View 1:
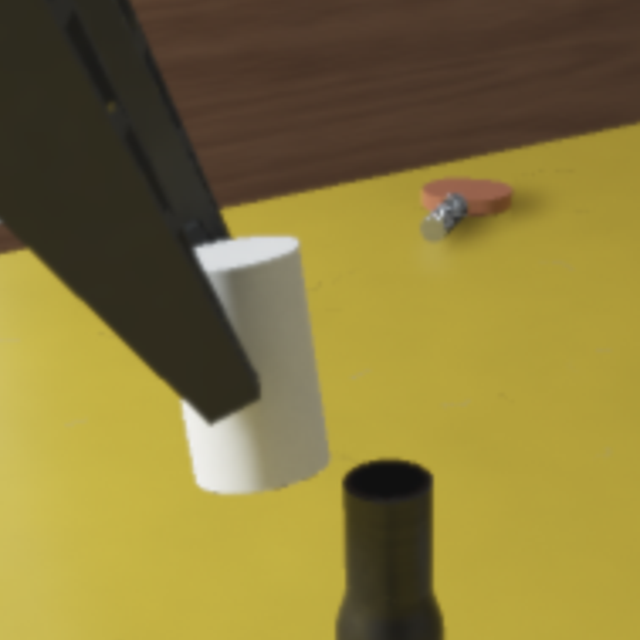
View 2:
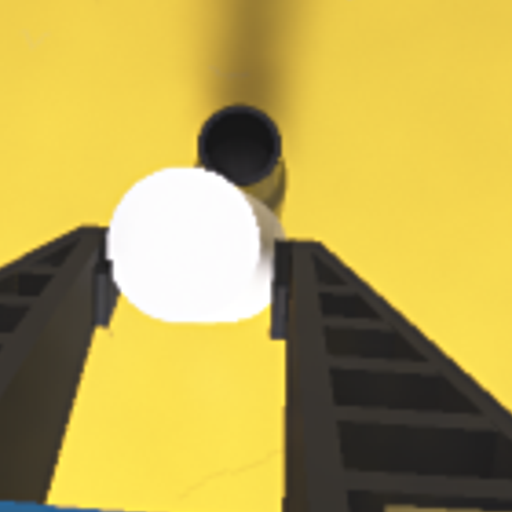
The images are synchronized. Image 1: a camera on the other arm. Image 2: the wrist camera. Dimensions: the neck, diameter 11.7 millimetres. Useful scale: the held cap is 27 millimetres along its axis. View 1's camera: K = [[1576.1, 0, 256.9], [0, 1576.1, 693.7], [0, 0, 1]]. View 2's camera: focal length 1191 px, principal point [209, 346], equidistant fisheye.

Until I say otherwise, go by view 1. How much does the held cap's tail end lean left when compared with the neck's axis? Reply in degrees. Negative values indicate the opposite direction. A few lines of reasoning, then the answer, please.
Leading end at [263, 470]
20 mm back along its center line: [237, 315]
If it were straight, that would be at [254, 321]
The difference has a component of 17.5 px left
At about 8.25 px/mm, that's 17.5 / 8.25 = 2.1 mm
Its tail end leans asin(2.1 / 20) = 6° that way, so its leading end points right
Final answer: 6
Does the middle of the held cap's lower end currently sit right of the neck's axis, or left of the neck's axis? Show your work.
Leading end at [263, 470], neck at [387, 479]
Gap along the axis ≈ 1.7 mm
Pushed straight on, it lands at [264, 482]
Its miss has a component of 123.8 px left
Scale that way ≈ 7.84 px/mm
Offset = 123.8 / 7.84 = 15.8 mm
Final answer: Left
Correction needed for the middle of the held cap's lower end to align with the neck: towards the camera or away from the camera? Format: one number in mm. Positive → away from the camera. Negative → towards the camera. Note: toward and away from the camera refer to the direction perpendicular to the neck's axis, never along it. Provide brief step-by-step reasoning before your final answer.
View 1: leading end at [263, 470], neck at [387, 479]
View 2: leading end at [225, 256], neck at [239, 145]
Let g be the gap along the axis, d the offset away from view 1's camera, and s the offset to the right in view 1
s ≈ -15.8 mm
In view 1 it looks 1.4 mm out along the axis: 0.89 g + 0.46 d + 0.02 s = 1.4
In view 2 it looks -2.0 mm across the axis (right is positive): -1.0 d + 0.1 s = -2.0
Solving: g = 1.7 mm, d = 0.4 mm
Final answer: -0.4
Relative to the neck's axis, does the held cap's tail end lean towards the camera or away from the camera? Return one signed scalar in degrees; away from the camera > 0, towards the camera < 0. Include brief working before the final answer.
If it were straight, the held cap would be seen about 63° from end-on
It's seen about 72° from end-on
Its tail end leans 72 - 63 = 9° away from the camera, so its leading end points towards the camera
Final answer: 9
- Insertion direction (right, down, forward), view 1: [0.06, 0.81, 0.58]
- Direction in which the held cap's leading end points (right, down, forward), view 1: [0.16, 0.89, 0.44]
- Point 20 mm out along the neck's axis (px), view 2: [239, 106]
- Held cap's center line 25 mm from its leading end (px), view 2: [186, 245]
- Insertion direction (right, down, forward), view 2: [0.03, 0.07, 1.00]
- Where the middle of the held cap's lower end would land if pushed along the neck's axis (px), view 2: [225, 257]
